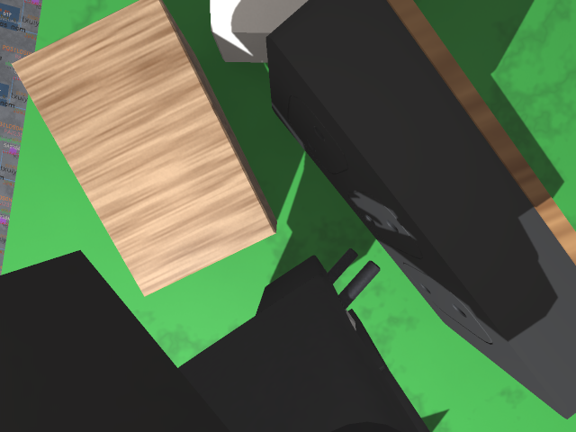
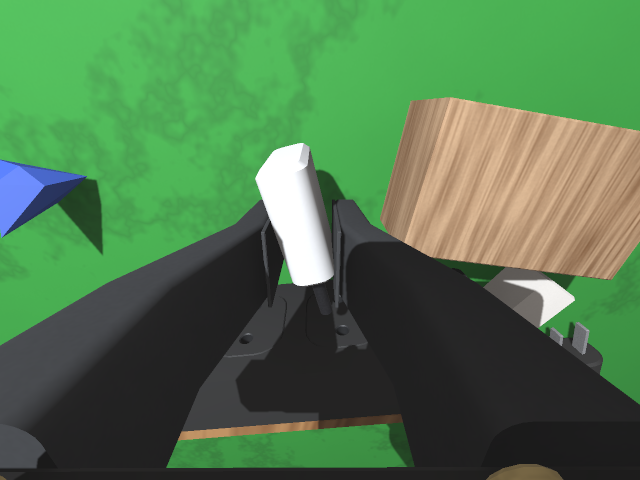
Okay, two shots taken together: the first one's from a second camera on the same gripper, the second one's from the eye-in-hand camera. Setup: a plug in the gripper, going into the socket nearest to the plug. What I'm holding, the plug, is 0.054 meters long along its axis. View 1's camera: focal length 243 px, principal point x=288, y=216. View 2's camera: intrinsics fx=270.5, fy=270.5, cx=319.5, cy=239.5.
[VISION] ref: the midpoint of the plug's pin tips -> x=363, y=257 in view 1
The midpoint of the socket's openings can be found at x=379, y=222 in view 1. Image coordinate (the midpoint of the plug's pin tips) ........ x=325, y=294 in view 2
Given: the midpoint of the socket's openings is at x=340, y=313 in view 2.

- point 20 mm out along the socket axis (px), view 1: x=337, y=257
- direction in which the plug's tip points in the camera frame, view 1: [0.67, -0.75, 0.00]
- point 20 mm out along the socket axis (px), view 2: x=336, y=272
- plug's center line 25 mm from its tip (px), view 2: x=309, y=239
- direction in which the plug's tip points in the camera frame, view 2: [0.24, 0.85, 0.47]
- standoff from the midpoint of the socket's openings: 13 mm
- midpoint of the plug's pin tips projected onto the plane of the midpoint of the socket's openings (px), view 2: x=328, y=319
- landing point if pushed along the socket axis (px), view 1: x=391, y=234
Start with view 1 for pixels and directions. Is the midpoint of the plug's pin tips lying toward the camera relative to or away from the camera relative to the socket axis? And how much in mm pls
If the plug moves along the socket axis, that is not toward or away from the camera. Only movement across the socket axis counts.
1 mm toward
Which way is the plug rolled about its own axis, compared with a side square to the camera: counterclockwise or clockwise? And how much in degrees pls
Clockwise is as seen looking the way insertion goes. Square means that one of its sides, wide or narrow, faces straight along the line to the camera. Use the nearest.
25.2° clockwise
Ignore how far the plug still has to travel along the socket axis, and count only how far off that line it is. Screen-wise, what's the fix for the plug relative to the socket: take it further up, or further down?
Take it further up on the screen.
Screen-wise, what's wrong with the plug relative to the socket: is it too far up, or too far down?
It's too far down on the screen.
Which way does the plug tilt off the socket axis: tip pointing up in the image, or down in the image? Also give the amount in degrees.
8.5° up
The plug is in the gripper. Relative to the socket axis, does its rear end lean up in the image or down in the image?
down
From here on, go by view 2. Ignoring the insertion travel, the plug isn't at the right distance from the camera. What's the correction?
Move it farther from the camera.
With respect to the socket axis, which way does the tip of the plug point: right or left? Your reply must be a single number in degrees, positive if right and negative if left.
8.1
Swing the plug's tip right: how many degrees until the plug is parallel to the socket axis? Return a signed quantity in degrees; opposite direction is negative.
-8.1
